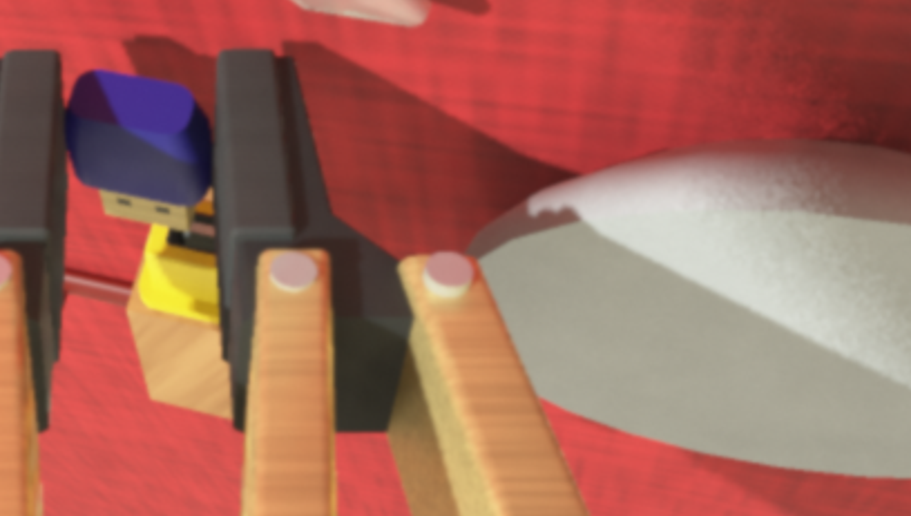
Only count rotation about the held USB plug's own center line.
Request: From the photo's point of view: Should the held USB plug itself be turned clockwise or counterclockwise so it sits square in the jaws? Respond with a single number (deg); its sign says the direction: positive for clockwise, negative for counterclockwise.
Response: -15.4

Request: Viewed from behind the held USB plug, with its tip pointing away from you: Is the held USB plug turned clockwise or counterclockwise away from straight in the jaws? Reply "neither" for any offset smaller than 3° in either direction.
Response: clockwise

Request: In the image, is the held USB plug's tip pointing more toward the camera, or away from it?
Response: away
